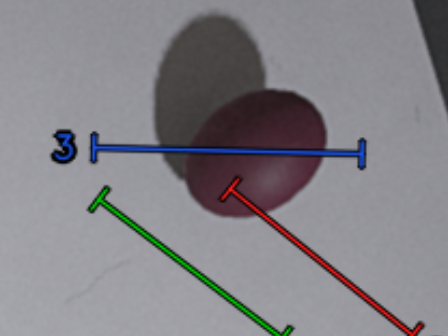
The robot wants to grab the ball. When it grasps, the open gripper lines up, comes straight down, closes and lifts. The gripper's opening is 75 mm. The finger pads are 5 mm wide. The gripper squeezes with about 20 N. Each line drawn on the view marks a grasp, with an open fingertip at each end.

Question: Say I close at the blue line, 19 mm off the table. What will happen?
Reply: It's held firmly, and lifts cleanly.
